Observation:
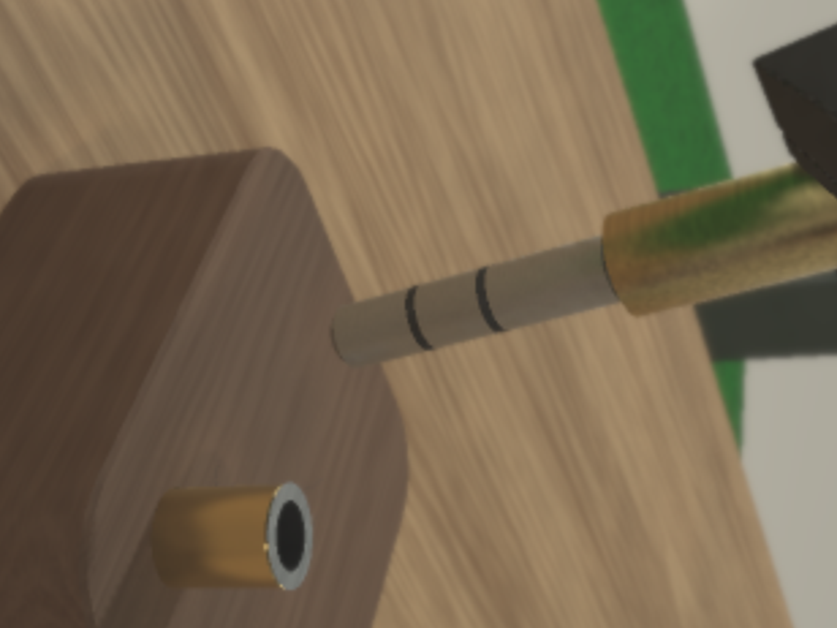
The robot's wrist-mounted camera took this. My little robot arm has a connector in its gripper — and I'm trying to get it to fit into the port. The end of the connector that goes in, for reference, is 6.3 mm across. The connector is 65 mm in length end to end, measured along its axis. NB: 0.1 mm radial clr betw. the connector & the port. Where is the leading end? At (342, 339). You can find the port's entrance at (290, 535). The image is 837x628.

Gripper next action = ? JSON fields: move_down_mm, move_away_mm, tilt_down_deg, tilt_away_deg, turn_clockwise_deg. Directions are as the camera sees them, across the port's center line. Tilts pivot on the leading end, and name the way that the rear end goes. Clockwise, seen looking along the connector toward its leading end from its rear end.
{"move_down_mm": 18.4, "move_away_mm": -3.1, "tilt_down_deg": 9, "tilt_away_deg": 6, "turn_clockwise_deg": 0}
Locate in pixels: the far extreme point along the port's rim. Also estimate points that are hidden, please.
(304, 533)
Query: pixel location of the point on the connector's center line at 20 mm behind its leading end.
(524, 291)
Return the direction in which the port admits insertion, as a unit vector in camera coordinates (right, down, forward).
[-0.92, 0.13, 0.38]
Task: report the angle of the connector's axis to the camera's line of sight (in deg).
62
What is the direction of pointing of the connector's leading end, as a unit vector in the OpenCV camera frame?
[-0.85, 0.30, 0.43]
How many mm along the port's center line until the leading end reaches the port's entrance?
5 mm
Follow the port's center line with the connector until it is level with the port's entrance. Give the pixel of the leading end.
(297, 342)
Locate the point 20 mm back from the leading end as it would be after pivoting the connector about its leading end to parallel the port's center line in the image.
(537, 326)
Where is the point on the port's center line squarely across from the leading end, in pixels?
(337, 535)
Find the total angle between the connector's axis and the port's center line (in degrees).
11
